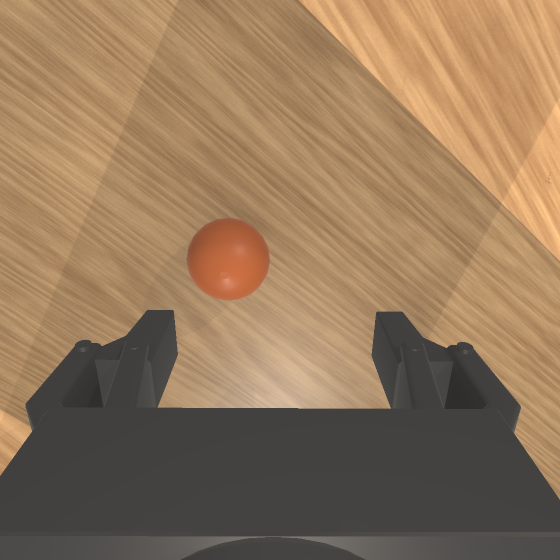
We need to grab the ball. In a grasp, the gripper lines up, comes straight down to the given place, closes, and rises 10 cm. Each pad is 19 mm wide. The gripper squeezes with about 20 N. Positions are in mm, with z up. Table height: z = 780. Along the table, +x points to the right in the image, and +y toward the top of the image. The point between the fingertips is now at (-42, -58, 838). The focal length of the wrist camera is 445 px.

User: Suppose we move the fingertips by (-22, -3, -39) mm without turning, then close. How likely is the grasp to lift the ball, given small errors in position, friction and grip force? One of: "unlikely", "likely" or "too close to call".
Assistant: too close to call

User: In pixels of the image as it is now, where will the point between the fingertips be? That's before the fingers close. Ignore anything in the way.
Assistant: (227, 297)

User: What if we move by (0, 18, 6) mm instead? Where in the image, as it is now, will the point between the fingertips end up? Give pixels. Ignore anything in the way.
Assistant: (274, 298)

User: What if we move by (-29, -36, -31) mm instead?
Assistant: (212, 368)

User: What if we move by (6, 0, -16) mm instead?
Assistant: (290, 314)

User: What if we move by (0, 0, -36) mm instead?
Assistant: (275, 292)
